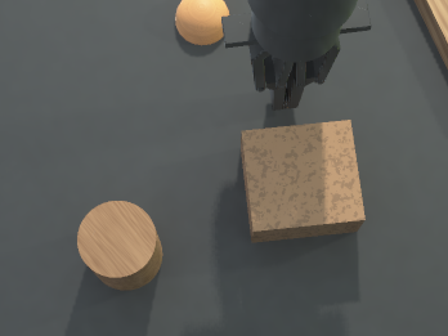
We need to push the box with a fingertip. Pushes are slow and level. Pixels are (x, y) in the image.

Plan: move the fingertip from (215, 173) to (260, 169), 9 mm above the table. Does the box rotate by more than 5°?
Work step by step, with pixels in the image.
In the image, it goes mostly right.
The center of mass is at (300, 182).
The push's line passes above the center of mass.
Pushing right, above the center of mass, turns it clockwise.
Answer: Yes.
